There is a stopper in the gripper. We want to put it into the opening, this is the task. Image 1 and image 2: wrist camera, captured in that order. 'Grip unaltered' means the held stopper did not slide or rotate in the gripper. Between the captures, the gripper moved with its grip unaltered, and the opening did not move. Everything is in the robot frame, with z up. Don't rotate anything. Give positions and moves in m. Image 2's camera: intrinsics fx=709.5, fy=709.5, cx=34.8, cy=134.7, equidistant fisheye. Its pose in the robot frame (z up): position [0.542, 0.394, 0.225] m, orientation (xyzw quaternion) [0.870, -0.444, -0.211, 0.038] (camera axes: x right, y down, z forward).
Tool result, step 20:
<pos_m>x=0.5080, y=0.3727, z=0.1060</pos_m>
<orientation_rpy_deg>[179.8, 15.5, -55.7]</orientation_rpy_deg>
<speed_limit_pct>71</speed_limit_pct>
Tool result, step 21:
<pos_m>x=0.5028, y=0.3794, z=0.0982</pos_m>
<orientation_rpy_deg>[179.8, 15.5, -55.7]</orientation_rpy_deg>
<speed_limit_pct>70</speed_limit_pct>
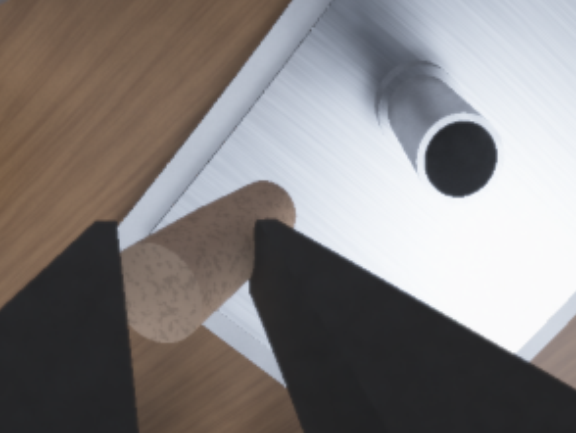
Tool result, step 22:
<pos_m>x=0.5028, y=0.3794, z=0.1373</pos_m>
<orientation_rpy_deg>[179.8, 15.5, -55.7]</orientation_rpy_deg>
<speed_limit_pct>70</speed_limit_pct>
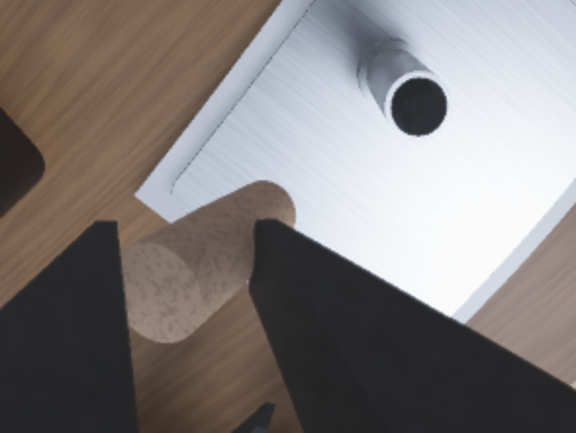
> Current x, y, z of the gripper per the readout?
x=0.5028, y=0.3794, z=0.1373
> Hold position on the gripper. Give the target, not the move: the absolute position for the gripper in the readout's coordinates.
x=0.5028, y=0.3794, z=0.1373
